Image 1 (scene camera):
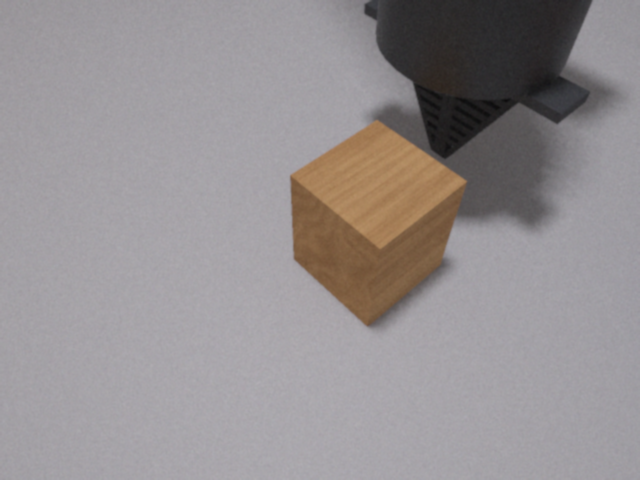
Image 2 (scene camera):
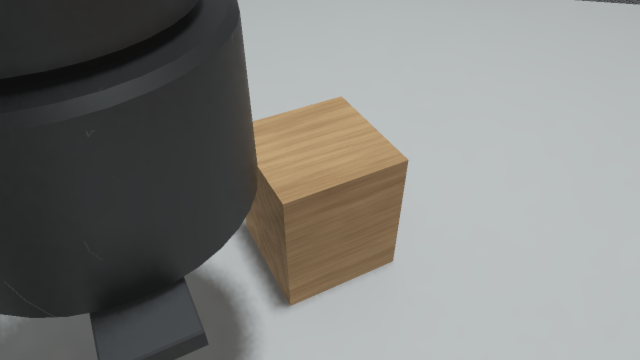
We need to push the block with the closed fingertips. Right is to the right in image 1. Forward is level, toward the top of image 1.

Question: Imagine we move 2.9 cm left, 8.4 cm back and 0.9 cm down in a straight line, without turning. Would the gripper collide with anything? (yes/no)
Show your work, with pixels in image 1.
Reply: Path of the gripper's tip: [441, 152] to [398, 294]
Height above the table: 1.3 cm to 0.5 cm
After 4.9 cm, a finger hits the block at [428, 156].
Answer: yes
